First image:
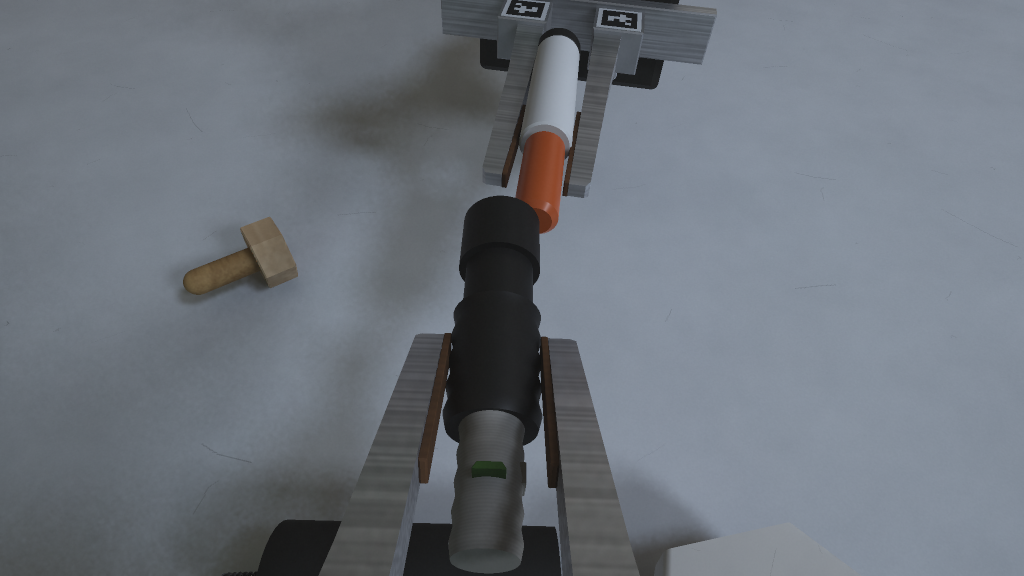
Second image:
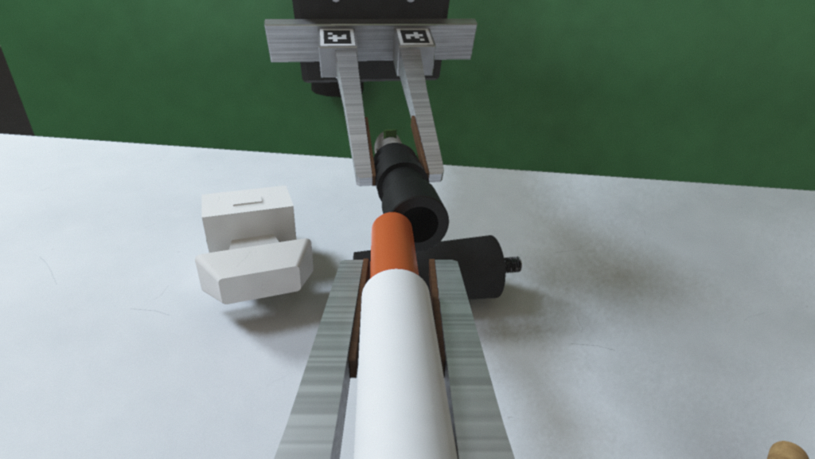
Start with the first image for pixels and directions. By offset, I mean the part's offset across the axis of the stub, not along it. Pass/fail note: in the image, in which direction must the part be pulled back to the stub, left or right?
Right

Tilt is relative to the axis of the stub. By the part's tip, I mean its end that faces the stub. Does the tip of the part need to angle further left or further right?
Further right

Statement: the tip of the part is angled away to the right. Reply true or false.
false
